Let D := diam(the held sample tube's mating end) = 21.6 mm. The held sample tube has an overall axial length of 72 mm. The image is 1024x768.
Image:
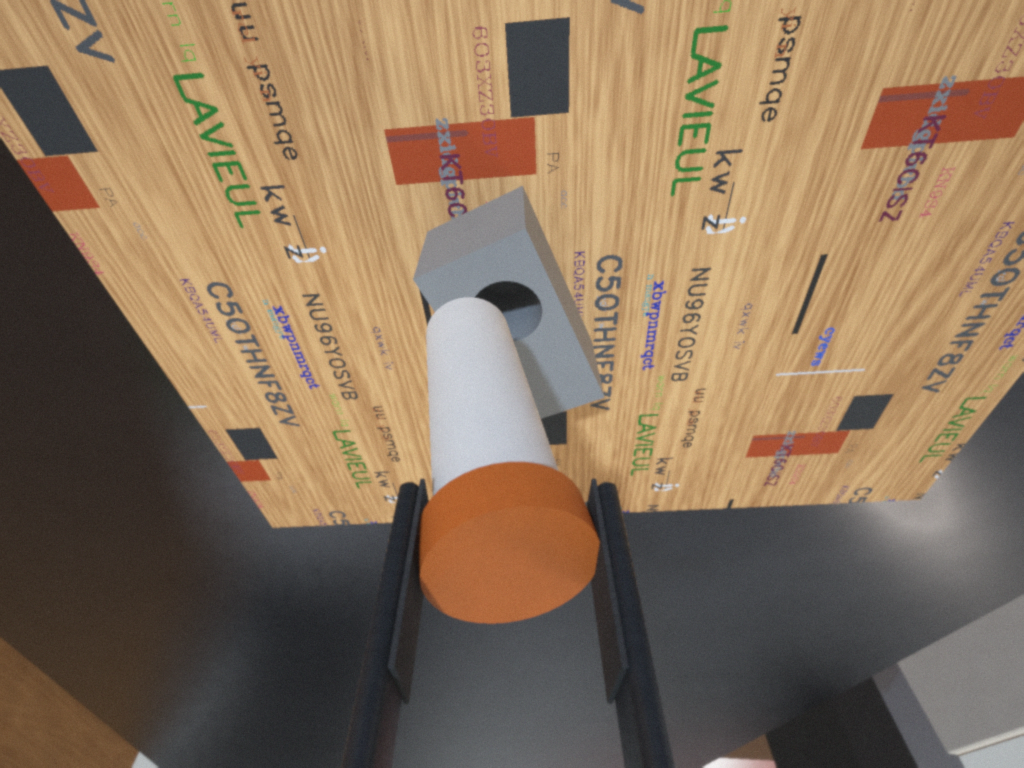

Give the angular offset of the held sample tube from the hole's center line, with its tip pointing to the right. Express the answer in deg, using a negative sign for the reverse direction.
-9
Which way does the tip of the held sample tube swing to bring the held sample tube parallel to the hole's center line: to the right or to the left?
right
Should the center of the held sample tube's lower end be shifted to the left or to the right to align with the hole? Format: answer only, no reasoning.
right
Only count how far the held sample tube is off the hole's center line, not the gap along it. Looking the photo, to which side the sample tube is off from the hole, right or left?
Left
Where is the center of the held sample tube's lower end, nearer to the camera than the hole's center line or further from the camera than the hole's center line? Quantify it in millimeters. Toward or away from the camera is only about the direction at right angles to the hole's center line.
10.9 mm nearer
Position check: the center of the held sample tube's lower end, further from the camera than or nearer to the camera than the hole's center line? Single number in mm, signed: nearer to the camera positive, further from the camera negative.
+10.9
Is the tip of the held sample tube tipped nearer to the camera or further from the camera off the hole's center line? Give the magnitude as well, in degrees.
8° further
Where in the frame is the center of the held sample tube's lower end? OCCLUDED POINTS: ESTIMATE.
(467, 333)
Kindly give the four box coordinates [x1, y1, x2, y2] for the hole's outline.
[470, 281, 542, 342]
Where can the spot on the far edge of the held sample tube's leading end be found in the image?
(467, 365)
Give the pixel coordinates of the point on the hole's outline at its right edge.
(542, 315)
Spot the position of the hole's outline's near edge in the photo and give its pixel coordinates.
(509, 281)
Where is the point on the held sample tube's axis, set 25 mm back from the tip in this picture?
(477, 386)
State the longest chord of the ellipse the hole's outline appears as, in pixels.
72
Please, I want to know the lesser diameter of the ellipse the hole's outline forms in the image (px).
61
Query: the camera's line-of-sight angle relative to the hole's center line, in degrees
33
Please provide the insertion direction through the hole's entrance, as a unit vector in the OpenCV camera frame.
[0.00, -0.65, 0.76]
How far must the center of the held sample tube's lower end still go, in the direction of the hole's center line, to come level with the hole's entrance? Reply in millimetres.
28.5 mm
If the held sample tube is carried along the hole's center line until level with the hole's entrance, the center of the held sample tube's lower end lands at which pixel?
(473, 280)
